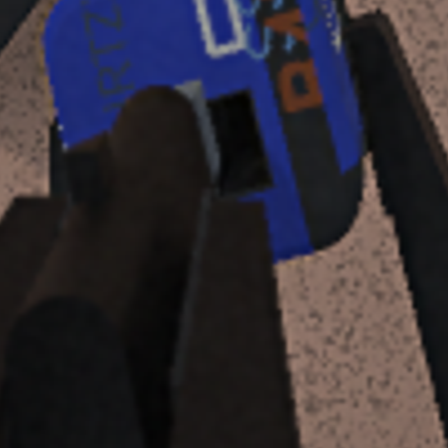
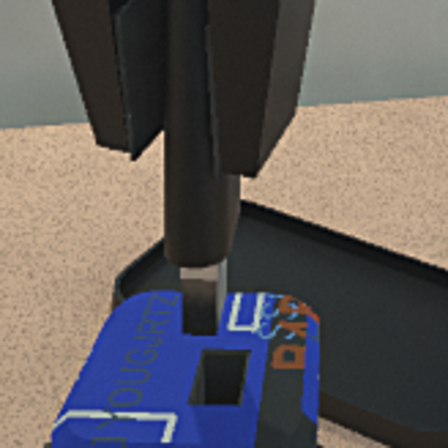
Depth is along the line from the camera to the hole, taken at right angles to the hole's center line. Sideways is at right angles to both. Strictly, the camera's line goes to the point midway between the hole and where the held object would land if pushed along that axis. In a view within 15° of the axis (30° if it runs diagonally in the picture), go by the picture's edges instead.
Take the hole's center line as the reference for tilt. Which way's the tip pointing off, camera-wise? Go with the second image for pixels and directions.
Away from the camera.
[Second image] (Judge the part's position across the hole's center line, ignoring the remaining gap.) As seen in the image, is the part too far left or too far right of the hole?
Too far left
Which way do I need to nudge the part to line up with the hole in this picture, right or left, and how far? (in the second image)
Right, 2 mm
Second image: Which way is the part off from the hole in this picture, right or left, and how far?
Left, 2 mm
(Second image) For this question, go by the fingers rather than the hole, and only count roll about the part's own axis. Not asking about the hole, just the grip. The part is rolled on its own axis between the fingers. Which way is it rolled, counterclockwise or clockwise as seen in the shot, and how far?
Counterclockwise, 16°
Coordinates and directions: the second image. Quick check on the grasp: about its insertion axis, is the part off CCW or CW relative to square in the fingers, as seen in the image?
CCW
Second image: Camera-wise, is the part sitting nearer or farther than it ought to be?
farther
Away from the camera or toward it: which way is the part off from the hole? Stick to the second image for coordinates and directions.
away
